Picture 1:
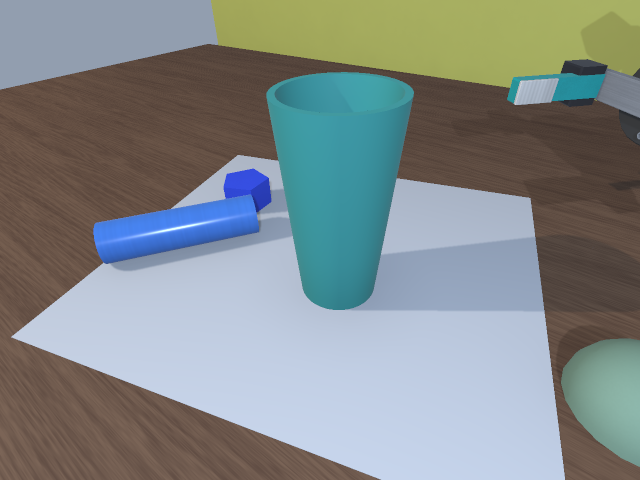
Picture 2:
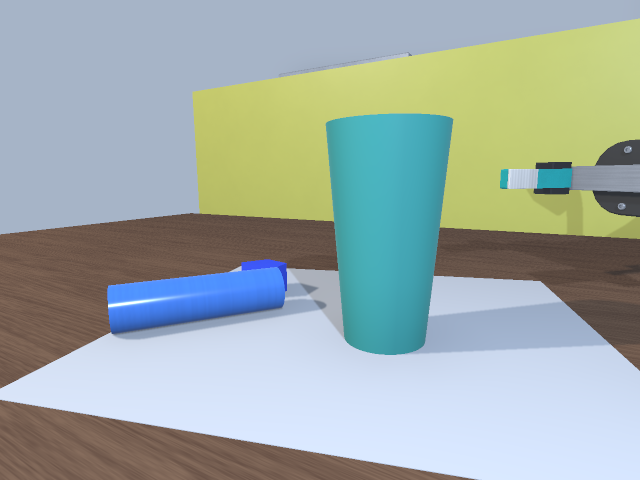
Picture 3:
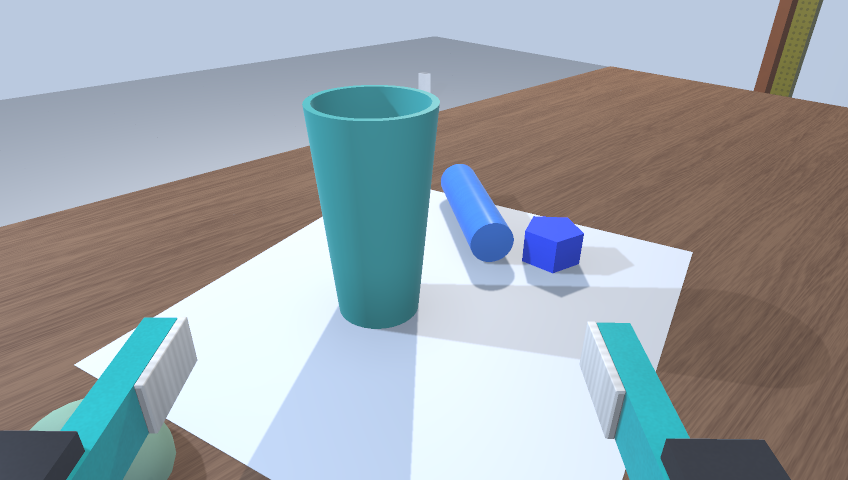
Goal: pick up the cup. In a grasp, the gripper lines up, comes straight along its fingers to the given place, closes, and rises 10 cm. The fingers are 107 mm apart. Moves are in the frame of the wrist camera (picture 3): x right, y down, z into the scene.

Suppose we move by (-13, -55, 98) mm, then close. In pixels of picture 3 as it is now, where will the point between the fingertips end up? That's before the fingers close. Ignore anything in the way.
(373, 178)

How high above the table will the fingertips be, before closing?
85 mm

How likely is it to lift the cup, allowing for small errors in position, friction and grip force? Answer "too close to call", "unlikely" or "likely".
unlikely

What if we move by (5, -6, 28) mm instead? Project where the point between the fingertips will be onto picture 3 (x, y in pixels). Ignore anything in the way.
(409, 305)

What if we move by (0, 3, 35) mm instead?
(393, 332)

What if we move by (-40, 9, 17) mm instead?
(260, 360)

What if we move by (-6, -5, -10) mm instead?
(361, 327)

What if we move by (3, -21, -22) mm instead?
(394, 268)

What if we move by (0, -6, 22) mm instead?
(392, 310)

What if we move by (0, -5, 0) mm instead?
(387, 323)

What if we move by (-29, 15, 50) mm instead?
(315, 358)
